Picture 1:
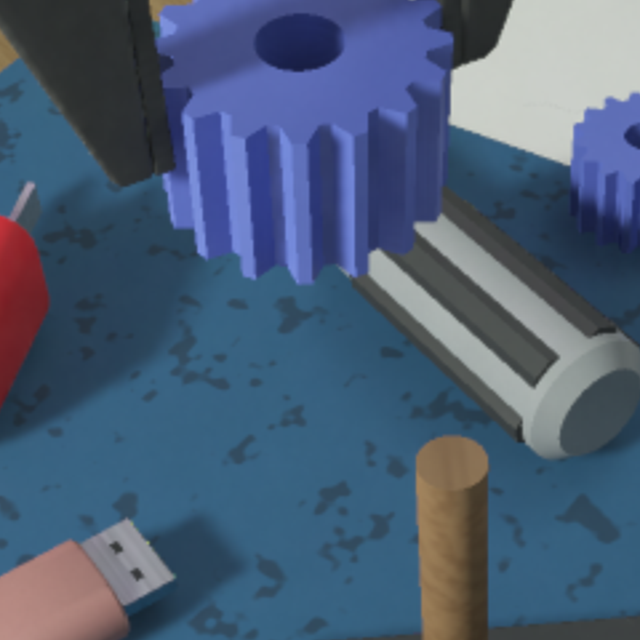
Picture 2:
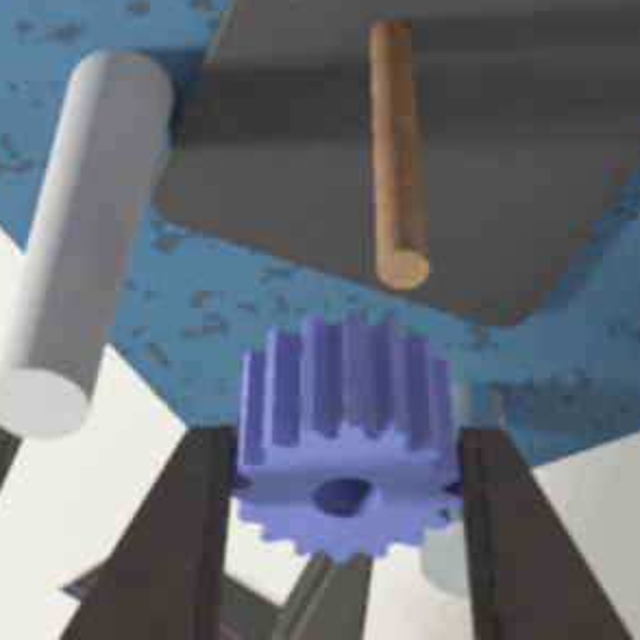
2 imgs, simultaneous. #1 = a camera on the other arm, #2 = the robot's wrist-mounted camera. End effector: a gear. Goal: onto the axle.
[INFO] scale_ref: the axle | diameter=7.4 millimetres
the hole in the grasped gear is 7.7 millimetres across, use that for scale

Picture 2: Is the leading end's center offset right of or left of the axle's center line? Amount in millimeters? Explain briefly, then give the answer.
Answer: Leading end at (344, 383), axle at (403, 270)
Gap along the axis ≈ 32.1 mm
Pushed straight on, it lands at (345, 212)
Its miss has a component of 56.6 px left
Scale that way ≈ 6.95 px/mm
Offset = 56.6 / 6.95 = 8.1 mm
So: left, 8.1 mm

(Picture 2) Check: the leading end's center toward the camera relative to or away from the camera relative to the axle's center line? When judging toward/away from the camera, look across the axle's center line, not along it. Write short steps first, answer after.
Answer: Picture 2: leading end at (344, 383), axle at (403, 270)
Picture 1: leading end at (305, 183), axle at (451, 462)
Let g be the gap along the axis, d the offset away from picture 2's camera, and s the offset to the right in picture 2
s ≈ -8.1 mm
In picture 2 it looks 13.1 mm out along the axis: 0.67 g + 0.74 d + 0.02 s = 13.1
In picture 1 it looks 25.5 mm out along the axis: 0.66 g - 0.65 d + 0.38 s = 25.5
Solving: g = 32.2 mm, d = -11.3 mm
So: toward

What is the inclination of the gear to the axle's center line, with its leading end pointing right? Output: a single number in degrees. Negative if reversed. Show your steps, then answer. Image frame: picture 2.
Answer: Leading end at (344, 383)
10 mm back along its center line: (345, 453)
If it were straight, that would be at (344, 449)
The difference has a component of 1.0 px right
At about 8.8 px/mm, that's 1.0 / 8.8 = 0.1 mm
Its back end leans asin(0.1 / 10) = 1° that way, so its leading end points left
So: -1

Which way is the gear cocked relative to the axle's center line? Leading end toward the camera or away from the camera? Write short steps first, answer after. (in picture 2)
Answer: If it were straight, the gear would be seen about 47° from end-on
It's seen about 51° from end-on
Its back end leans 51 - 47 = 4° away from the camera, so its leading end points toward the camera
So: toward
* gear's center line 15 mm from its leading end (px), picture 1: (300, 49)
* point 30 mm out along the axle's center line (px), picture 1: (447, 237)
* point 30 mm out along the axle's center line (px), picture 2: (412, 430)
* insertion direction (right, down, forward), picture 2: [0.02, -0.57, 0.82]
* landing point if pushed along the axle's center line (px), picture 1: (328, 425)
